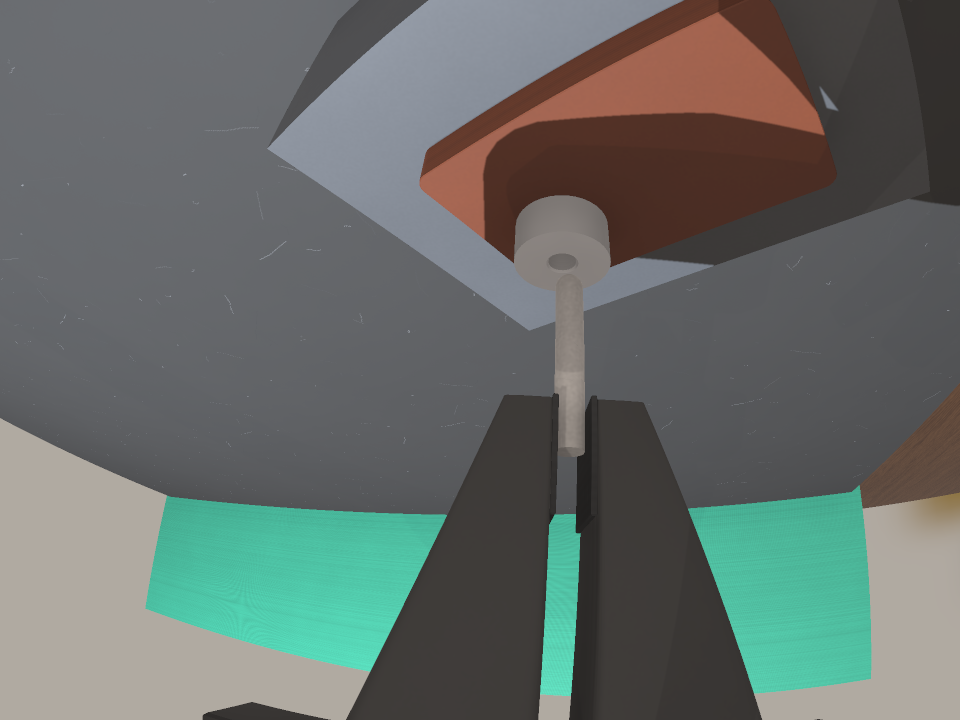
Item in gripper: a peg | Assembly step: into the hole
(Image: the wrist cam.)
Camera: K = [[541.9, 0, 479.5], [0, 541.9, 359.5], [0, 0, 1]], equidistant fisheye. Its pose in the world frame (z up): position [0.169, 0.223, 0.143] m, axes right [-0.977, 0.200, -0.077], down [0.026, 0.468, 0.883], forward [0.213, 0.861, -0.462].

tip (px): x=569, y=276
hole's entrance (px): x=562, y=263
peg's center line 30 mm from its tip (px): x=569, y=423
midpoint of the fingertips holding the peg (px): x=569, y=412
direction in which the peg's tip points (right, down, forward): [0.08, -0.88, 0.46]
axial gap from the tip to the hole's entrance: 2.8 mm
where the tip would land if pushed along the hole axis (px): x=568, y=265
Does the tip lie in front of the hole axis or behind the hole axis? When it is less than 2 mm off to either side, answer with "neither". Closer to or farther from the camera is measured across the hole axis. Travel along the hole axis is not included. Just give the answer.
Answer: neither
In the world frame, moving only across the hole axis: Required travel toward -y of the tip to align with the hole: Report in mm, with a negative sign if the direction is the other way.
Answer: 0.6
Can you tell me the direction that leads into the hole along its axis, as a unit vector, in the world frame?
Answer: [0.00, 0.00, -1.00]
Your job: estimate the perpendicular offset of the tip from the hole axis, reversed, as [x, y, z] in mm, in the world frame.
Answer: [1.2, -0.6, 0.0]
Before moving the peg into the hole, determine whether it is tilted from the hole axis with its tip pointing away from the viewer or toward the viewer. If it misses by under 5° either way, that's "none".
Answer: none
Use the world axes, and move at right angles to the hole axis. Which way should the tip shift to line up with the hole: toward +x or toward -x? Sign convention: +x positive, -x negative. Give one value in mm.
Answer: 1.2
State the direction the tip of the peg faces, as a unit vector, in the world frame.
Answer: [0.00, 0.00, -1.00]
